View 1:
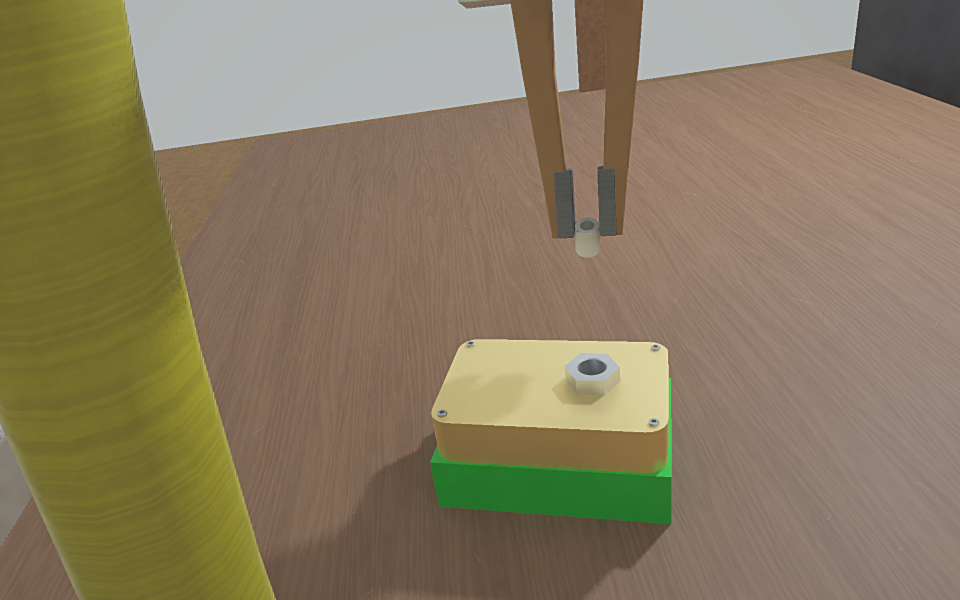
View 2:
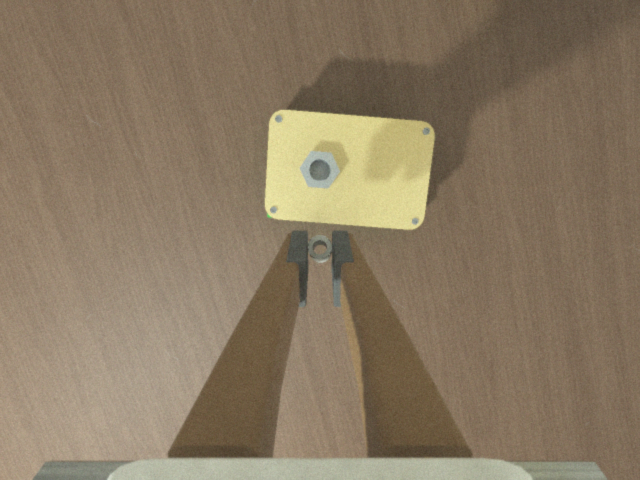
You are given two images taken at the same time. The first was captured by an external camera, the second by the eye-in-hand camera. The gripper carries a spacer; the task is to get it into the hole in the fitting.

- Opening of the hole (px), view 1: [591, 366]
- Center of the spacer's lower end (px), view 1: [587, 248]
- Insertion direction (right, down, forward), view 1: [0.12, 0.87, 0.48]
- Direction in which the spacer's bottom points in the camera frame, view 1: [0.13, 0.67, 0.73]
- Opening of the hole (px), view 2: [319, 169]
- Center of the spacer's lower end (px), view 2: [320, 251]
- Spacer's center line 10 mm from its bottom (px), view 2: [320, 248]
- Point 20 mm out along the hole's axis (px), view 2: [319, 167]
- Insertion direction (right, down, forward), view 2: [0.00, -0.16, 0.99]
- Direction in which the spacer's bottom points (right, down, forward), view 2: [0.03, 0.16, 0.99]
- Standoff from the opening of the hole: 36.3 mm
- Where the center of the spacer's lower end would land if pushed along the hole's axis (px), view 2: [320, 239]
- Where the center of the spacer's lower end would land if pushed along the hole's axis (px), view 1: [591, 317]
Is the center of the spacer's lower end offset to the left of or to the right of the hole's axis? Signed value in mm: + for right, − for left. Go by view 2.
0.5
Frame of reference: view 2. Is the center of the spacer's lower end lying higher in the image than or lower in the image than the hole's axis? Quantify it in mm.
40.7 mm lower
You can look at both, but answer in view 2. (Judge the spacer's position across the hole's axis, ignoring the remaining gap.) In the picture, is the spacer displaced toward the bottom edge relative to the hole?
Yes
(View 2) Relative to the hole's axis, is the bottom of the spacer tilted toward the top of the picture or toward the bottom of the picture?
Down
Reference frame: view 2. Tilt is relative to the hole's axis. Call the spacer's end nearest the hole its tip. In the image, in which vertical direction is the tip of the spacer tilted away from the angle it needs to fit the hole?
Down
